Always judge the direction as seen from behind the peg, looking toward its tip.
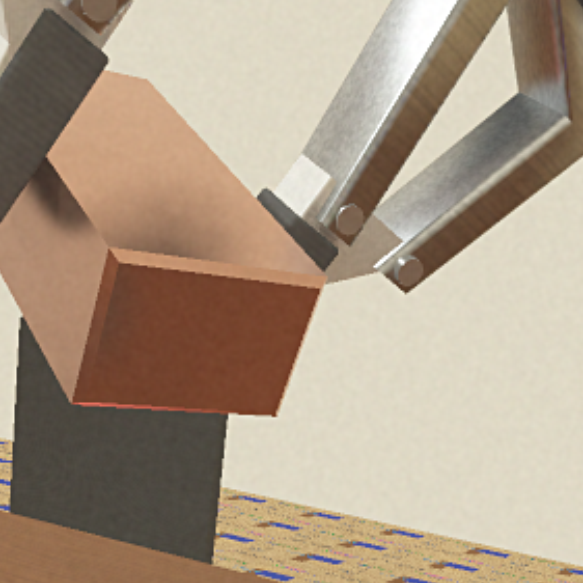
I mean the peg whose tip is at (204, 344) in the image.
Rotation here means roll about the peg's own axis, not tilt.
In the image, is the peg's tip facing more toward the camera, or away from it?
Toward
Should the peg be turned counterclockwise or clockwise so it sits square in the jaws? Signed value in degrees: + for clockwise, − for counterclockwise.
-24.7
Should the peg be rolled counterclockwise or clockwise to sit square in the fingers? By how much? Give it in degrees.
24.7° counterclockwise
